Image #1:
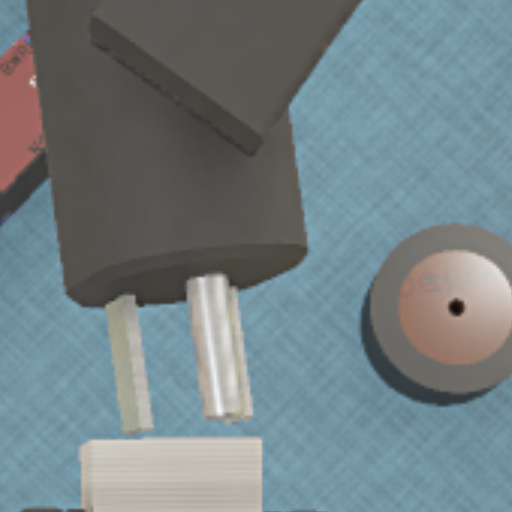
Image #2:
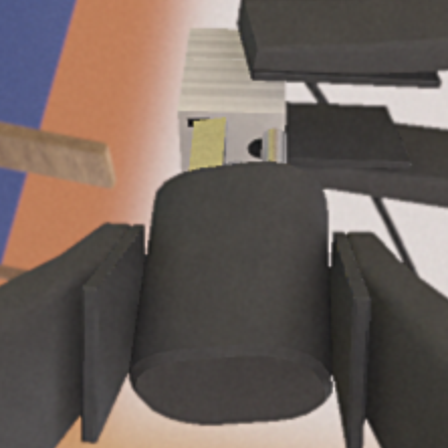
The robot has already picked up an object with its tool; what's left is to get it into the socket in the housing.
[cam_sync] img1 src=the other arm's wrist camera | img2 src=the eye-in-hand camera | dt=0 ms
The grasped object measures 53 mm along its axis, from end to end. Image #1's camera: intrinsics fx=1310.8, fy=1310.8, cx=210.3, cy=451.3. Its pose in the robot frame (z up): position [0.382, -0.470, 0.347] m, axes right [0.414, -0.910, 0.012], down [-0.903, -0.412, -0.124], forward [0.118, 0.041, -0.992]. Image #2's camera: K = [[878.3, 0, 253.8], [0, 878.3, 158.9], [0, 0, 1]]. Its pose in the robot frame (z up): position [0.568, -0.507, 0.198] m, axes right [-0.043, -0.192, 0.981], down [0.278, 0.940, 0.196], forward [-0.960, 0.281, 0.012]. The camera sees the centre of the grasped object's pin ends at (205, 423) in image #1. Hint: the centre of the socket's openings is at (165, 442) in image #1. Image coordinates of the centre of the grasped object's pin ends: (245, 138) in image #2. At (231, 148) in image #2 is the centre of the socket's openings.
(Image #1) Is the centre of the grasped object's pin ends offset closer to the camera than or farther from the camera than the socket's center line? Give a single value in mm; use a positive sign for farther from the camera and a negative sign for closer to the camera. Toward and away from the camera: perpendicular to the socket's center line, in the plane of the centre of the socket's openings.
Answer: -2
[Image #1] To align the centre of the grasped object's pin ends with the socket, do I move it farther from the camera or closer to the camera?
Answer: farther
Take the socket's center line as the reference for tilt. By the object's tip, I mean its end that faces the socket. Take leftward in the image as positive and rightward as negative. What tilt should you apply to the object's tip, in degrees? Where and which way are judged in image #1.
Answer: 7°
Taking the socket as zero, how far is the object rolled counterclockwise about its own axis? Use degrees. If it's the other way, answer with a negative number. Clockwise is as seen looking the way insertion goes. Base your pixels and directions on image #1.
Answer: 14
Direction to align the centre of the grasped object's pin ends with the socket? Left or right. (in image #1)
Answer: left
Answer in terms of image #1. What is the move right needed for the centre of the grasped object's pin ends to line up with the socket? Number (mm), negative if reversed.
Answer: -5
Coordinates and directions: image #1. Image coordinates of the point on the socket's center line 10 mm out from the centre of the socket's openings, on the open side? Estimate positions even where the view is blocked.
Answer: (164, 356)
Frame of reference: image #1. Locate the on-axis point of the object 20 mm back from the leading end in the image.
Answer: (181, 250)
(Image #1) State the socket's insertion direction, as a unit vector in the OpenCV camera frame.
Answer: [0.02, 1.00, -0.03]
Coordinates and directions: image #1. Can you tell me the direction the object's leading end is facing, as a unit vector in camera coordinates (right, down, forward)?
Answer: [0.14, 0.99, -0.02]
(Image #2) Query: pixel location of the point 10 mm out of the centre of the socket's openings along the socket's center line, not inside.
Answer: (229, 182)
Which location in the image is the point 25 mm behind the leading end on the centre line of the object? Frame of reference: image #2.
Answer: (239, 243)
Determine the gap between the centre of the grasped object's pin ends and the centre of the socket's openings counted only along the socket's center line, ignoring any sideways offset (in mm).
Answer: 2
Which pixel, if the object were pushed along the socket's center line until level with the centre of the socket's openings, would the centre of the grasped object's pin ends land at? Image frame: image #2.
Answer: (245, 132)
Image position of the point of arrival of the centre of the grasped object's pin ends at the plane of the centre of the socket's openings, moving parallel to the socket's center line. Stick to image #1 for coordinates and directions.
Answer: (205, 440)
